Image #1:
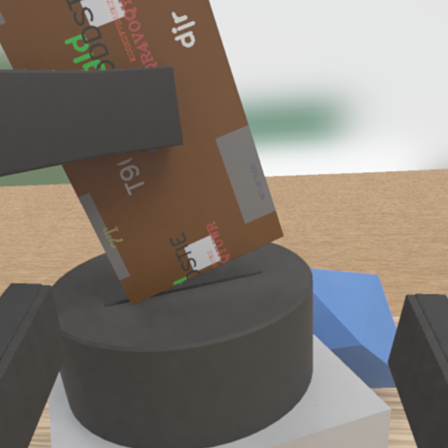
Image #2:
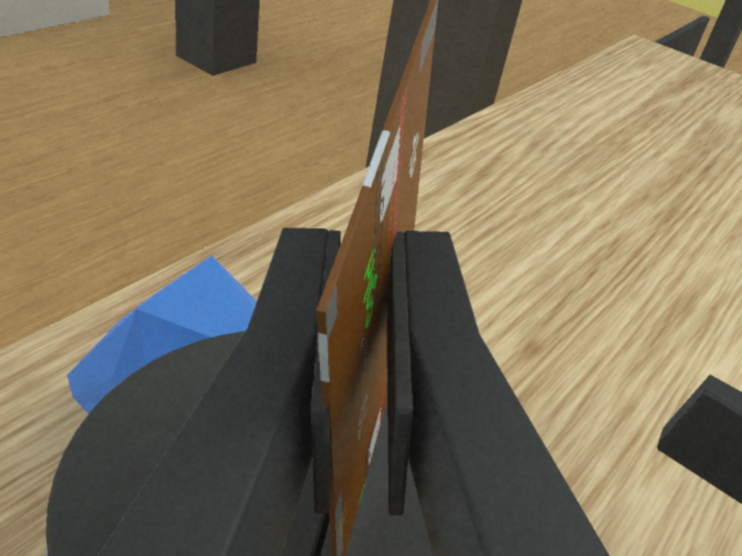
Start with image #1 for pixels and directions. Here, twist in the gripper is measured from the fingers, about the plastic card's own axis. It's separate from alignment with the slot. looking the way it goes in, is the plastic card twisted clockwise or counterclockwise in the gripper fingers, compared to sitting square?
clockwise
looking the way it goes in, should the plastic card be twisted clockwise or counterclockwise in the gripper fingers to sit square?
counterclockwise
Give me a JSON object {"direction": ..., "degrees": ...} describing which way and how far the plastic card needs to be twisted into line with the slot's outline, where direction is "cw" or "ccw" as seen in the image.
{"direction": "ccw", "degrees": 2}
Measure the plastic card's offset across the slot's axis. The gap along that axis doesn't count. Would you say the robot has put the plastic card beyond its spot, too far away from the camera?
No
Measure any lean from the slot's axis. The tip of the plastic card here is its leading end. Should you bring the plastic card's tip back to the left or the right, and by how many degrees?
The left, 15°
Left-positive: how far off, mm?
-7.8 mm
